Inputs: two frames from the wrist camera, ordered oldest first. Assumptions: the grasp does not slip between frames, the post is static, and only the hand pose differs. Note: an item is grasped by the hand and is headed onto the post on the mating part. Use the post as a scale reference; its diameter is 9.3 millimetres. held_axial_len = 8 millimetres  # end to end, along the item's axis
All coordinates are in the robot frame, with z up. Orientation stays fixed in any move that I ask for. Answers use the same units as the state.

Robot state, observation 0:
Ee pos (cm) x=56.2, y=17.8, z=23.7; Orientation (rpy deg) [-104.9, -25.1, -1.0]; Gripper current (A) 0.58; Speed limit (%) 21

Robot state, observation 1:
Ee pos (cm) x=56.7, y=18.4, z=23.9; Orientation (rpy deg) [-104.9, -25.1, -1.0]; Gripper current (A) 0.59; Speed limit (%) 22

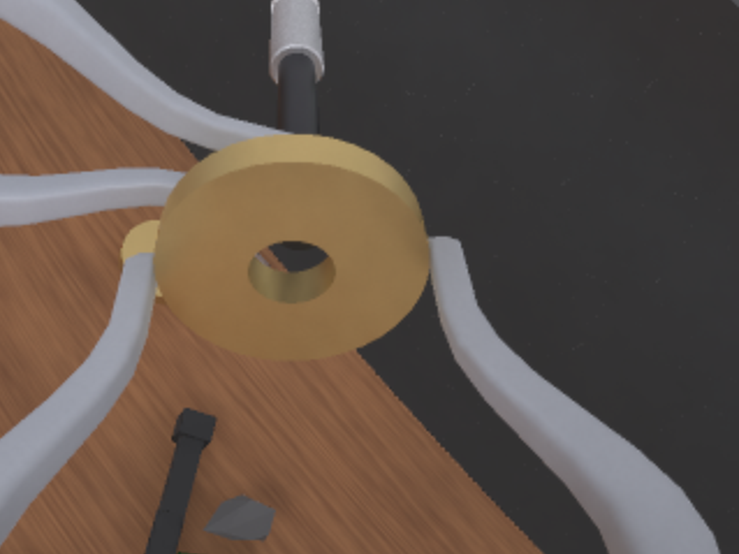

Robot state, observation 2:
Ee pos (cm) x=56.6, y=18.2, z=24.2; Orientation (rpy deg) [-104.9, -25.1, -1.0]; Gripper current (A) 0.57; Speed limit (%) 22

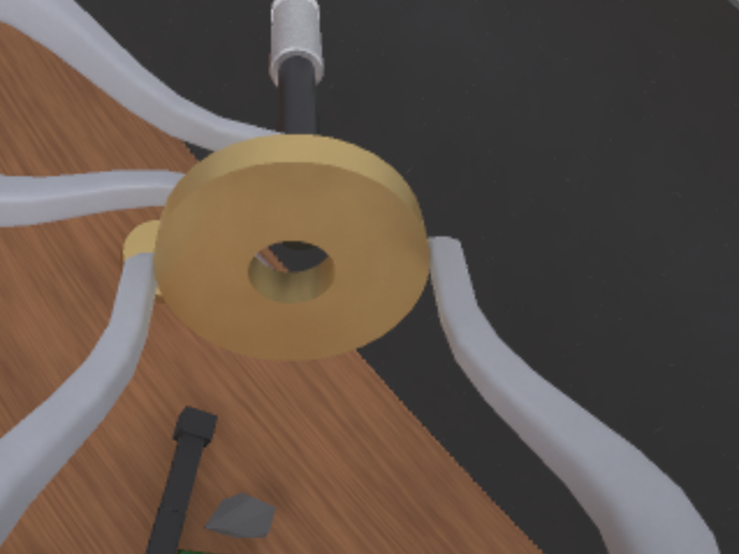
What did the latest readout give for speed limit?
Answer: 22%
